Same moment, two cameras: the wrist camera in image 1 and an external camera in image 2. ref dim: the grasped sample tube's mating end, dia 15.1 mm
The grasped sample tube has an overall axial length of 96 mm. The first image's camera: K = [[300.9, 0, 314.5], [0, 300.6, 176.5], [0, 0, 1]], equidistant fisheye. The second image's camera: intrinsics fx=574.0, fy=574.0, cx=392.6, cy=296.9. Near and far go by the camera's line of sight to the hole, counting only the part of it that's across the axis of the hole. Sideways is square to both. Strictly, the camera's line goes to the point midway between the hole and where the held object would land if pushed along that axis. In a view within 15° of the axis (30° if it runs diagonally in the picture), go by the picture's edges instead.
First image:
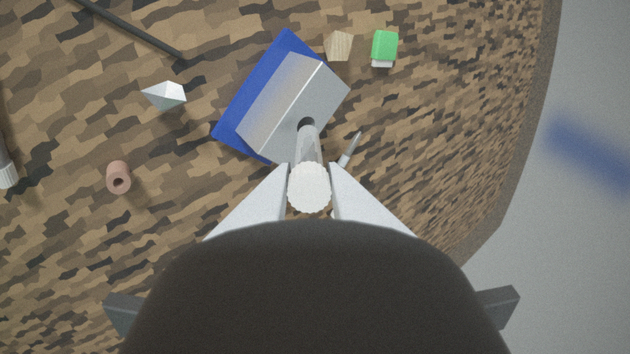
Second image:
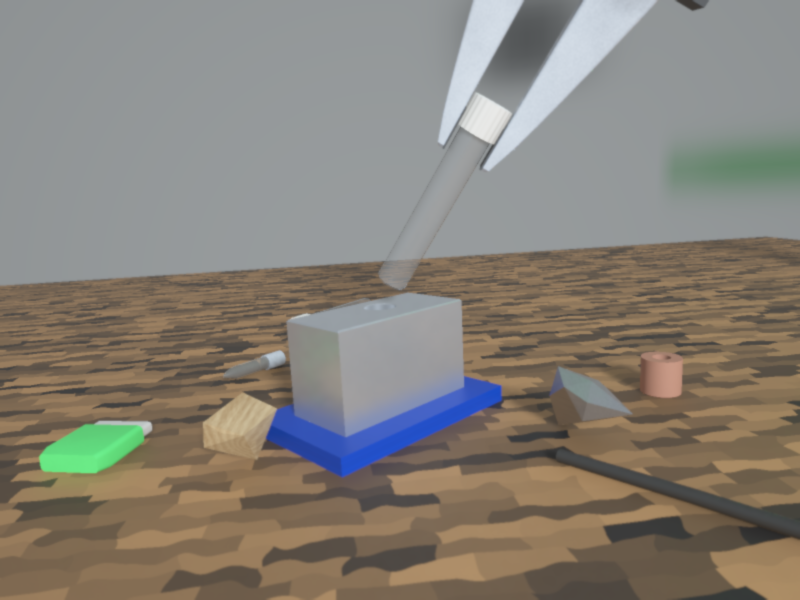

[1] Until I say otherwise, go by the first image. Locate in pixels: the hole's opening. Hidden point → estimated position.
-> (306, 126)
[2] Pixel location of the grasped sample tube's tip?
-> (308, 134)
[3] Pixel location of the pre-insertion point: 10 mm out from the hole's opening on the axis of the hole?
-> (313, 131)
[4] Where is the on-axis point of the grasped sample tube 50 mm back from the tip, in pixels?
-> (308, 157)
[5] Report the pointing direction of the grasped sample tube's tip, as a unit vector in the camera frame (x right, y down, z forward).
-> [-0.02, -0.39, 0.92]
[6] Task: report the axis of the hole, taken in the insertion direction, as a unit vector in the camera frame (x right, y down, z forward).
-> [-0.55, -0.48, 0.68]
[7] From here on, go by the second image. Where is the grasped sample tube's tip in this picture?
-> (390, 281)
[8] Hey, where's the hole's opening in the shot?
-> (379, 306)
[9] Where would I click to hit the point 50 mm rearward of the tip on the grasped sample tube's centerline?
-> (440, 194)
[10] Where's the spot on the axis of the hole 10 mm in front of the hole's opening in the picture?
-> (378, 287)
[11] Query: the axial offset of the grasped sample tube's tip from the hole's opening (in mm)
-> 12.5 mm
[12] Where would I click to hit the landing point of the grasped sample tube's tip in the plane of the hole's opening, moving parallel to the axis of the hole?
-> (392, 306)
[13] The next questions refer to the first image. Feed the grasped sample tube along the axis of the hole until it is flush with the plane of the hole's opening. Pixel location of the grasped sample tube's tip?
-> (299, 128)
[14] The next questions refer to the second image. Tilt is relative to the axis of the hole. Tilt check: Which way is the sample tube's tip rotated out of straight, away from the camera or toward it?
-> The tip is rotated 16.9° away from the camera.
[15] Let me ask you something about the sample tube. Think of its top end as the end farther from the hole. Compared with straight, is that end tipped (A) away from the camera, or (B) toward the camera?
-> B
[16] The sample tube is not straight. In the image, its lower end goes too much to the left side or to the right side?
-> left
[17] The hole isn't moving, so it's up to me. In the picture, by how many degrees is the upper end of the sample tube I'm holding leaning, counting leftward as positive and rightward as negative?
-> -30.1°
